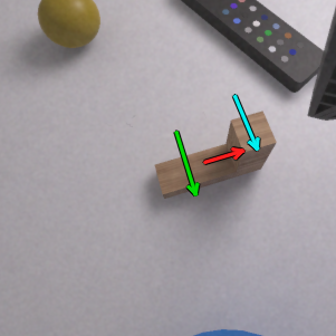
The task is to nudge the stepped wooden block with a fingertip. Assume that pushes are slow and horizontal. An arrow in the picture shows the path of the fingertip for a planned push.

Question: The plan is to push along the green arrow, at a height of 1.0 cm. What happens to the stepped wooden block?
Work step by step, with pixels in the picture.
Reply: The push goes from [176, 132] to [195, 194].
In the picture, it goes mostly down.
The center of mass is at [226, 156]. Projected to the push's height, it's at [225, 161].
The push's line passes left of the center of mass.
Pushing down, left of the center of mass, turns it counterclockwise.
Answer: It slides, and turns counterclockwise by about 45° (seen from above).
